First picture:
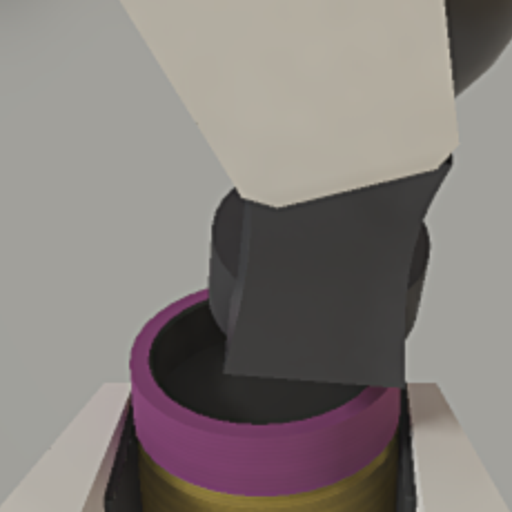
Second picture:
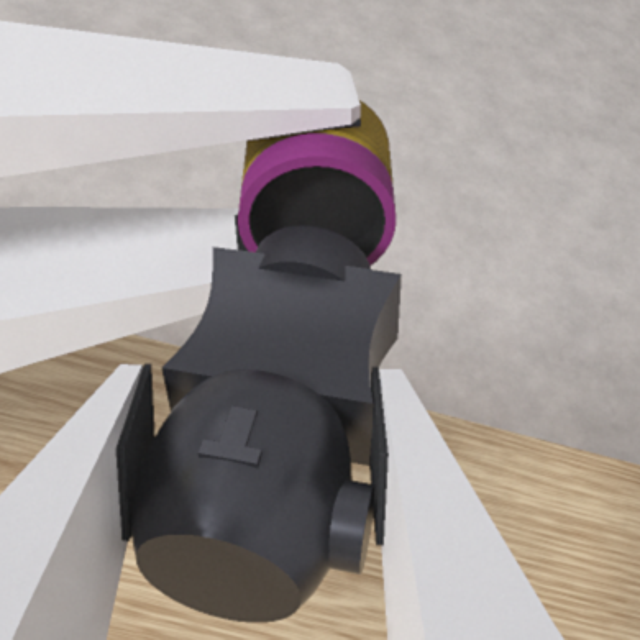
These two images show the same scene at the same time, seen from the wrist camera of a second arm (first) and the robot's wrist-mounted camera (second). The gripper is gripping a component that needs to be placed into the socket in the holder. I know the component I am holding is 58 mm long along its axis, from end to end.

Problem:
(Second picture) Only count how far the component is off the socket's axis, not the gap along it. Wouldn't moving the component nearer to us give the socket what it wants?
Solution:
Yes
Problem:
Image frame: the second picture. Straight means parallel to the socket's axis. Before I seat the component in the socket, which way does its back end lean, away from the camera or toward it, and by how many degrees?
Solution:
Away from the camera, by 7 degrees.
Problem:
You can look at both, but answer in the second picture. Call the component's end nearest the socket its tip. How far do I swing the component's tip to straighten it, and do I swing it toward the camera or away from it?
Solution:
7°, away from the camera
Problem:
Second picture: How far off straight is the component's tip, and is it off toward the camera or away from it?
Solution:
7°, toward the camera
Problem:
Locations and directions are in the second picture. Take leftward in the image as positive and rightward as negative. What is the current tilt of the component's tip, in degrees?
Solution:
-12°
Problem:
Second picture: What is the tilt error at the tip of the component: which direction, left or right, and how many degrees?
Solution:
Right, 12°
